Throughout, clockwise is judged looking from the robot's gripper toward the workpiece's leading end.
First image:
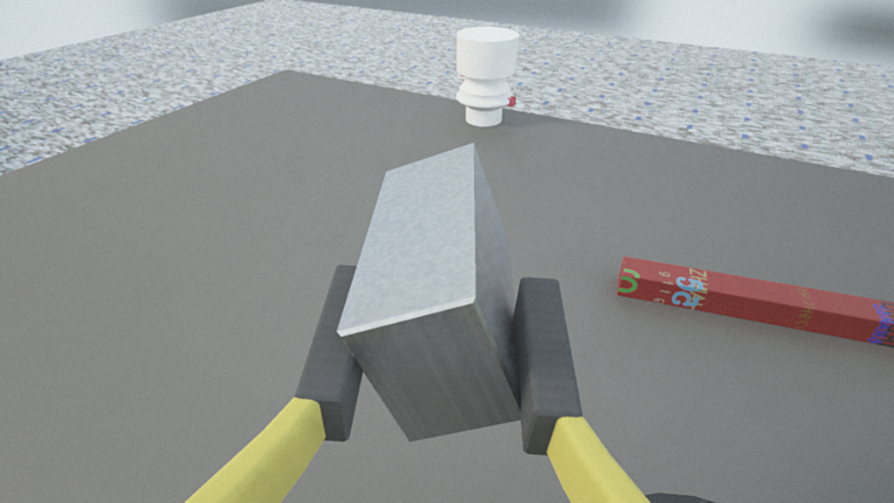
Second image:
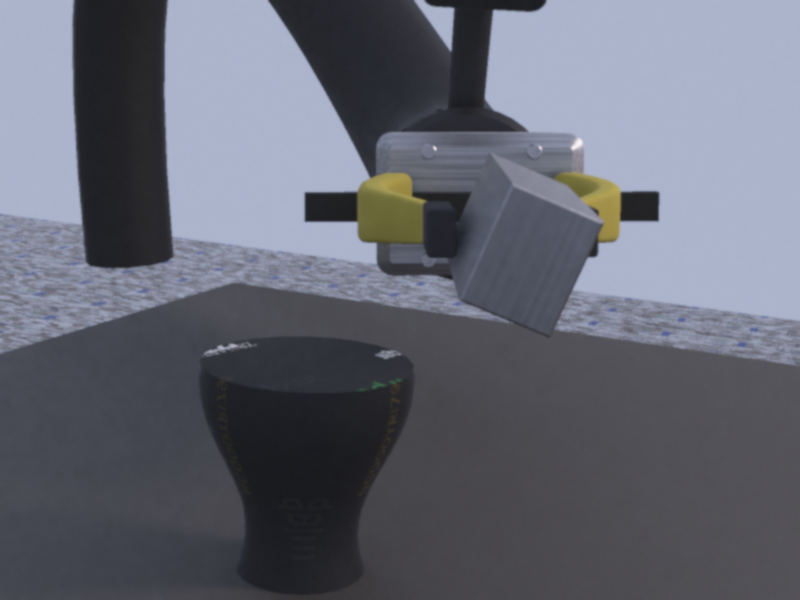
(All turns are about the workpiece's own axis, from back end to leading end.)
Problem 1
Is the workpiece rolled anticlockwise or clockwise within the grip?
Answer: anticlockwise
